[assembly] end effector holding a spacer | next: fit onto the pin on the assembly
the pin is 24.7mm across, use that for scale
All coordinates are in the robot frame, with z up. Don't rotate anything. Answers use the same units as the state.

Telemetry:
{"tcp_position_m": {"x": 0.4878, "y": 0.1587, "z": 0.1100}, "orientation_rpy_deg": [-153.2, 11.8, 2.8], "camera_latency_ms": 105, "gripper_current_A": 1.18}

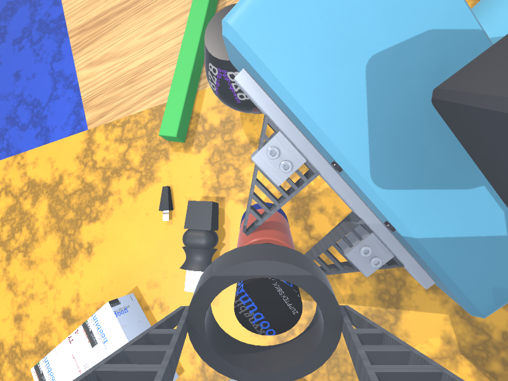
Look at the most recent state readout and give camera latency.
105 ms
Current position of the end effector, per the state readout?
{"x": 0.4878, "y": 0.1587, "z": 0.1100}
